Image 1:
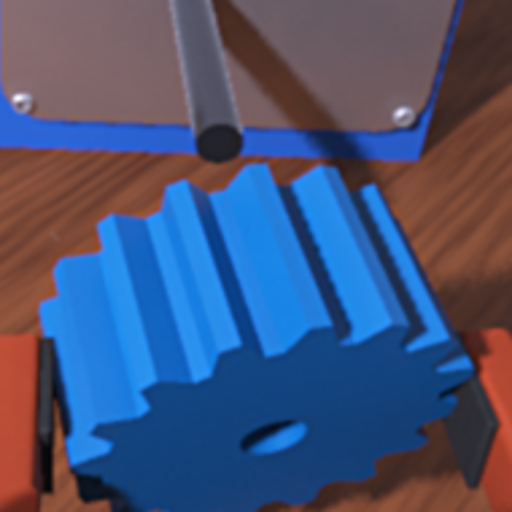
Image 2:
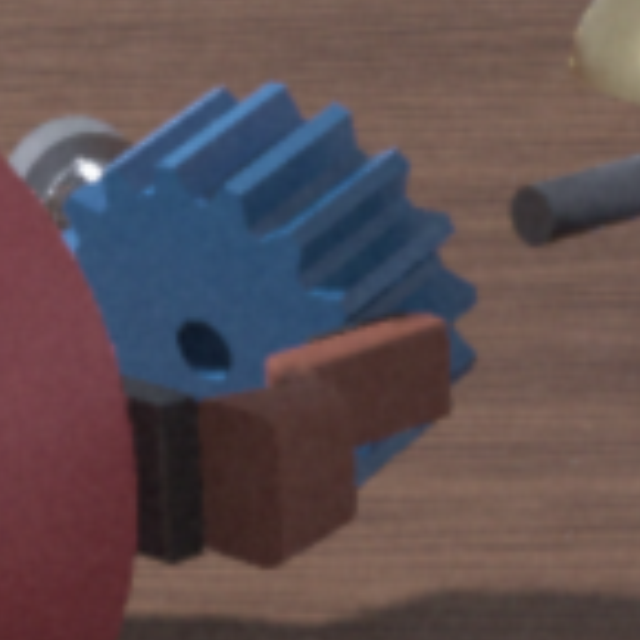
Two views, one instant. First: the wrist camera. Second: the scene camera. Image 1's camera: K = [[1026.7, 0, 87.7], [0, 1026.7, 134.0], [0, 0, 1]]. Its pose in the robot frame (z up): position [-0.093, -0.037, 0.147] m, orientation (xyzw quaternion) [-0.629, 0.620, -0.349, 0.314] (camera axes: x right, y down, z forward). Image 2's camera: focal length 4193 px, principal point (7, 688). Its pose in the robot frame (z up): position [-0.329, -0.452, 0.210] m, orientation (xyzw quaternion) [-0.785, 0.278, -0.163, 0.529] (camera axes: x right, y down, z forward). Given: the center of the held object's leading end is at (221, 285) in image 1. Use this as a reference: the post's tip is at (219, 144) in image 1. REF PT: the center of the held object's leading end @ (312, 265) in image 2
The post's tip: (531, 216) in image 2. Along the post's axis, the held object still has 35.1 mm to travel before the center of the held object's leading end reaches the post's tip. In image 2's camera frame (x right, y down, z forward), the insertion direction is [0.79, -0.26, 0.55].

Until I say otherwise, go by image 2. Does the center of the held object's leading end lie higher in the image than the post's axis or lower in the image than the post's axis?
higher
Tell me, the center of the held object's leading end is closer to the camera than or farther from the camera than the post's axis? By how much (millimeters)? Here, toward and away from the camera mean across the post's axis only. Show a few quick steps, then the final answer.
Image 2: leading end at (312, 265), post at (531, 216)
Image 1: leading end at (221, 285), post at (219, 144)
Let g be the gap along the axis, d the offset away from image 2's camera, and s the offset downward in image 2
s ≈ -1.6 mm
In image 2 it looks 28.5 mm out along the axis: 0.74 g + 0.67 d = 28.5
In image 1 it looks -3.8 mm across the axis (right is positive): -0.99 d + 0.1 s = -3.8
Solving: g = 35.2 mm, d = 3.7 mm
Answer: farther, 3.7 mm
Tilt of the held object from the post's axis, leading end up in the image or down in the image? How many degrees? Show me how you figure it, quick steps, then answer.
Leading end at (312, 265)
20 mm back along its center line: (219, 338)
If it were straight, that would be at (193, 298)
The difference has a component of 45.3 px down in the image
At about 7.97 px/mm, that's 45.3 / 7.97 = 5.7 mm
Its tail end leans asin(5.7 / 20) = 17° that way, so its leading end points up in the image
Answer: up, 17°
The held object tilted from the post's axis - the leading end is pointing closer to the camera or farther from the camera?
farther
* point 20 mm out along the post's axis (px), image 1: (235, 218)
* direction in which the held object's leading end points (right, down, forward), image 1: [-0.19, -0.73, 0.66]
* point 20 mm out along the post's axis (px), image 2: (420, 248)
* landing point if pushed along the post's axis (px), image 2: (510, 210)
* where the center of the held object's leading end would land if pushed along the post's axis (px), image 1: (196, 142)
